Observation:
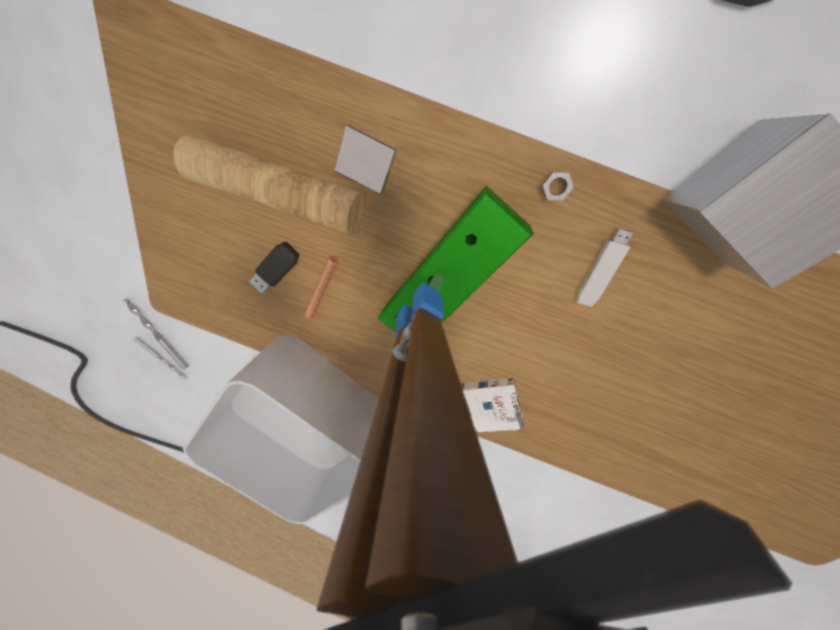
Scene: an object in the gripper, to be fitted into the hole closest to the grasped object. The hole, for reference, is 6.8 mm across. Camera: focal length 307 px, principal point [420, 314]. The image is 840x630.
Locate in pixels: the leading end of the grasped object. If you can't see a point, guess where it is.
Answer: [438, 278]
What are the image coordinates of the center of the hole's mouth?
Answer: [433, 281]
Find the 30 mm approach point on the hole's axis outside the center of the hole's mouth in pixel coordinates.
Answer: [423, 305]
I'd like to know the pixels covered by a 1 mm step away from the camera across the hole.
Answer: 1.6
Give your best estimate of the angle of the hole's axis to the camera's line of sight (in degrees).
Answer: 25 deg
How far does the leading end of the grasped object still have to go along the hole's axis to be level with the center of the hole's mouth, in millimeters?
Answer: 3.6 mm
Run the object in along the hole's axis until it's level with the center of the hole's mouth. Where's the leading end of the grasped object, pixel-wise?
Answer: [439, 276]
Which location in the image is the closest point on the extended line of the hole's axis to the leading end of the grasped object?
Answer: [432, 284]
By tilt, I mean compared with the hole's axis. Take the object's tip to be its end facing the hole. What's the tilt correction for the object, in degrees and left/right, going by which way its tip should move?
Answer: 2° left
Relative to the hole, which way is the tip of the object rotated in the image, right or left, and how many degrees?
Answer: Right, 2 degrees
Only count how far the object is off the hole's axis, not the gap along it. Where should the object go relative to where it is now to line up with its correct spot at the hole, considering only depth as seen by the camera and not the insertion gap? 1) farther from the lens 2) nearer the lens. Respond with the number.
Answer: 1
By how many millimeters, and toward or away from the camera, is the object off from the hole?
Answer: 4.7 mm toward the camera.
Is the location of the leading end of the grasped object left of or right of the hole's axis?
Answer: right
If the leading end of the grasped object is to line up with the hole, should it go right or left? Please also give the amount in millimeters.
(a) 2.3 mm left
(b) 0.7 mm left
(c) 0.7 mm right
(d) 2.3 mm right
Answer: a
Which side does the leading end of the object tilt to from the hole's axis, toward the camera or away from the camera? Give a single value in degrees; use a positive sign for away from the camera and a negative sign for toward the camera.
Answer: 1
